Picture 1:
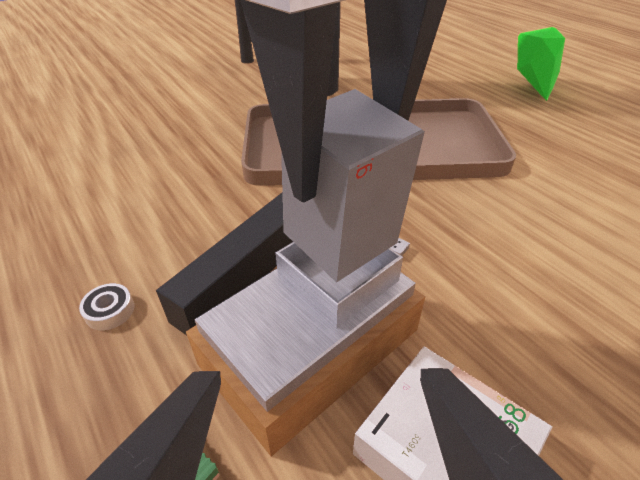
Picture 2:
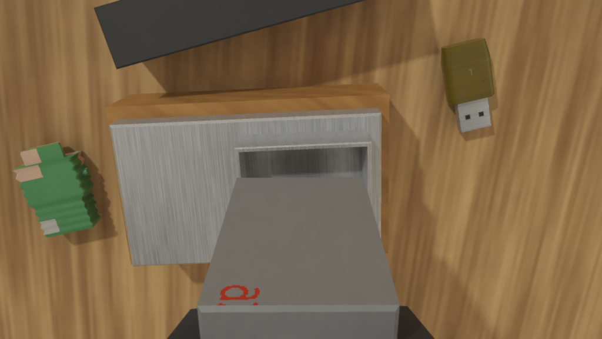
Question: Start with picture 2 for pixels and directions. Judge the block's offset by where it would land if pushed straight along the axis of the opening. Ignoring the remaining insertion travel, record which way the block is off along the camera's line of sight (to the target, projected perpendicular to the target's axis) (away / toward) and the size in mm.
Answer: Away, 2 mm
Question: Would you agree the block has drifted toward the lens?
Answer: No
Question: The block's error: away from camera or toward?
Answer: Away from the camera.
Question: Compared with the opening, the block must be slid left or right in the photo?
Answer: Right
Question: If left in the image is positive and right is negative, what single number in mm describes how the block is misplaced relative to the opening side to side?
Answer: +2 mm
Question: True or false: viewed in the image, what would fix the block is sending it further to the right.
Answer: True
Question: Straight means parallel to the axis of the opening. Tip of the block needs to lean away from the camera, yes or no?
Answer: Yes
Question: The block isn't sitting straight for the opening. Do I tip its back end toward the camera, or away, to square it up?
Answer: Toward
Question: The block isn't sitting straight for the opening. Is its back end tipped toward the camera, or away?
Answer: Away
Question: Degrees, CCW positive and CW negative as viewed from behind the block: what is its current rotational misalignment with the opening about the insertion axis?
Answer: -2°
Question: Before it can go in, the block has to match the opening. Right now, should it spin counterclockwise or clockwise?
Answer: counterclockwise
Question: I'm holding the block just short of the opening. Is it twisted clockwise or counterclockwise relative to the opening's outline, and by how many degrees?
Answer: Clockwise, 2 degrees.
